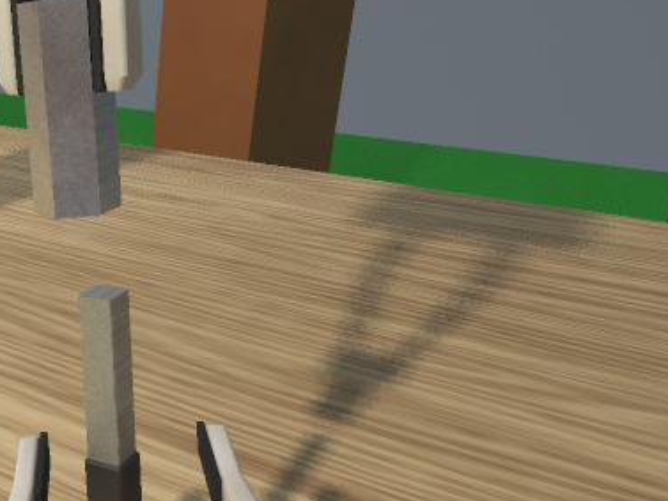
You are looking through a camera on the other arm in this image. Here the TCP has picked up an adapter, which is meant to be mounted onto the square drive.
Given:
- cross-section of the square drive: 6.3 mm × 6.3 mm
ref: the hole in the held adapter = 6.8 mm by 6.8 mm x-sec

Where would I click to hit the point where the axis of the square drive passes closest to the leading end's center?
[98, 205]

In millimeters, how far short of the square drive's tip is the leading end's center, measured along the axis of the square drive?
15 mm

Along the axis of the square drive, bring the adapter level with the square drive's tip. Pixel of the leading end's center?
[83, 297]

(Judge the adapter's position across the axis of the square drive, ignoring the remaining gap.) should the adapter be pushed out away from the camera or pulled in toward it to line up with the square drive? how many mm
pushed out away from the camera, 2 mm

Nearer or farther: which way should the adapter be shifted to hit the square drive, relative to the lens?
Farther

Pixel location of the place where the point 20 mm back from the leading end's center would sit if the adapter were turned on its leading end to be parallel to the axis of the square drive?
[69, 79]

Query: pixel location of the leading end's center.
[78, 209]

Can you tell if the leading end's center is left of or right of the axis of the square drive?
Left

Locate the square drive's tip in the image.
[103, 292]

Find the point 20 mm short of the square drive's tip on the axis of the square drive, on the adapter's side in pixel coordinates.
[96, 171]
